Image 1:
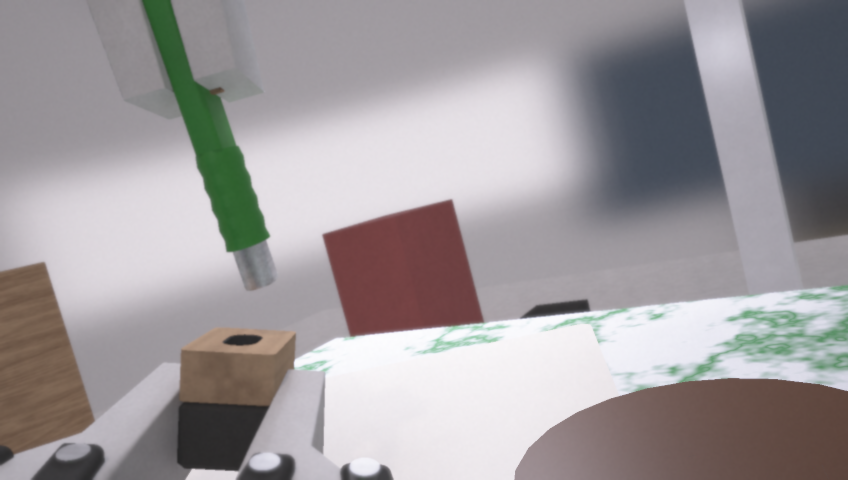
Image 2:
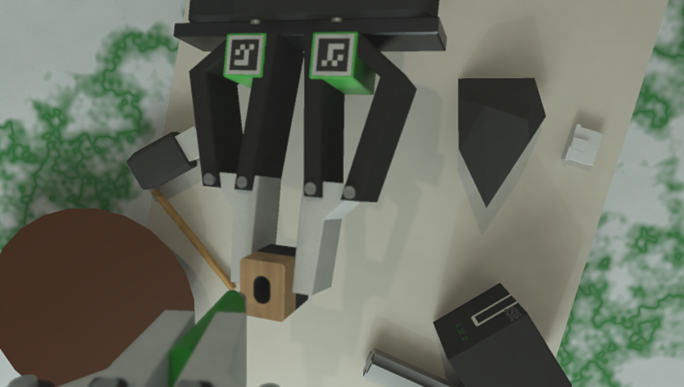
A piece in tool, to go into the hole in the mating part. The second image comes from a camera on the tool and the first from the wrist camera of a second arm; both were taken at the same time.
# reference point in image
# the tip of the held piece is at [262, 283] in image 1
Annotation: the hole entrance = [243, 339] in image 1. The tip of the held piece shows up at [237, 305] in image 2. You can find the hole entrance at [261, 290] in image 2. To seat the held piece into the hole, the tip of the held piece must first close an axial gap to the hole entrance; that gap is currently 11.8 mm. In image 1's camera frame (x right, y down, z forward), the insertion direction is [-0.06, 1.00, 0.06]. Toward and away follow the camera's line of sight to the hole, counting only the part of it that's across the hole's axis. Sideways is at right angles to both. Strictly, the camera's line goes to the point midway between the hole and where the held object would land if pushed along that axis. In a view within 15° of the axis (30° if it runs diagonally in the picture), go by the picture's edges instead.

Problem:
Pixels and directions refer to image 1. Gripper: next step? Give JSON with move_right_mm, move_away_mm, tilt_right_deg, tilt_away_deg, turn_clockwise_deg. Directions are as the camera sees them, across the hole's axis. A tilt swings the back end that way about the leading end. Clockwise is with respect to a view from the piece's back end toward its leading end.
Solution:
{"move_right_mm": -3.5, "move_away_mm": -1.2, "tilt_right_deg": 20, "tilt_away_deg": 2, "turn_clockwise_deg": 1}

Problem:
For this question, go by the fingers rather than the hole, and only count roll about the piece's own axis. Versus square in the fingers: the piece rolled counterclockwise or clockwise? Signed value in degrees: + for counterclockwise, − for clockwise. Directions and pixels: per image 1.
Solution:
0
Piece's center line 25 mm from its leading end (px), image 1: [223, 170]
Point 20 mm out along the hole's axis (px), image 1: [247, 245]
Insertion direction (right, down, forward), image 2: [0.33, -0.14, 0.93]
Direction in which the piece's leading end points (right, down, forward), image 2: [0.00, -0.05, 1.00]
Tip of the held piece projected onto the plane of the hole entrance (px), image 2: [254, 293]
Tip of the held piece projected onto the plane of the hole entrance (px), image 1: [260, 338]

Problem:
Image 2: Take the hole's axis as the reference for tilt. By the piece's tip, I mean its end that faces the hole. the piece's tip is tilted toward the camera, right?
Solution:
no

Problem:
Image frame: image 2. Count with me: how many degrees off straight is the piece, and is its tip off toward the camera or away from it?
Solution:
19 degrees, away from the camera.
